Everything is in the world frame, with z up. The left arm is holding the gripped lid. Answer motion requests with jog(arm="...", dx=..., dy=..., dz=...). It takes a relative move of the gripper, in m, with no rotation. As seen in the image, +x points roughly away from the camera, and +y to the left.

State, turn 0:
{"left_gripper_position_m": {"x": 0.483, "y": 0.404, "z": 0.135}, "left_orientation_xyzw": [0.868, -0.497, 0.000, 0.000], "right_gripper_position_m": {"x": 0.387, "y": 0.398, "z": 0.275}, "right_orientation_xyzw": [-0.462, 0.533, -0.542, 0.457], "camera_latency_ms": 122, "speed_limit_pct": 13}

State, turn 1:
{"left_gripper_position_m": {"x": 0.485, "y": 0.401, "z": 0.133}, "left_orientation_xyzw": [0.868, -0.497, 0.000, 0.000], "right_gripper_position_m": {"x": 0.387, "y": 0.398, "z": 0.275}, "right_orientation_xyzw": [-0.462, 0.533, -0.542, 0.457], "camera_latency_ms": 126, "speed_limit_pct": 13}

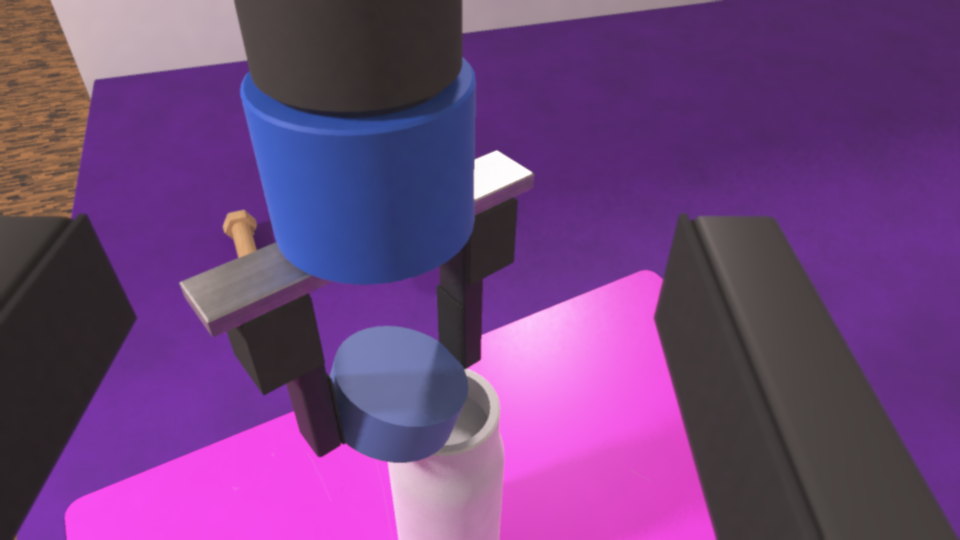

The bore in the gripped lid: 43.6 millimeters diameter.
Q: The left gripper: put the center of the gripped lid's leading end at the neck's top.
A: jog(arm="left", dx=0.006, dy=-0.020, dz=-0.010)
